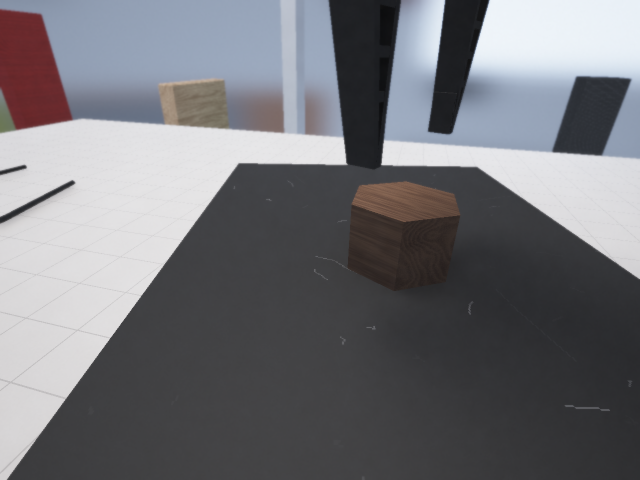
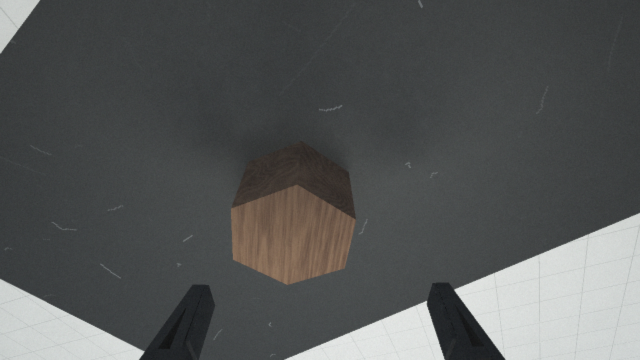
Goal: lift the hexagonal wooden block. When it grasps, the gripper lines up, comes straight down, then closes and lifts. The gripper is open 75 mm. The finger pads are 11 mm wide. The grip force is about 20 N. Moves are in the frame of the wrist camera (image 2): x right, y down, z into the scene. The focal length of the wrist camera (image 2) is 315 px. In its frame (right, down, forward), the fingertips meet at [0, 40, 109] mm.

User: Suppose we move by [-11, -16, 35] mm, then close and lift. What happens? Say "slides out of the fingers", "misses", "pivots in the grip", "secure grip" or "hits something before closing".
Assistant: secure grip
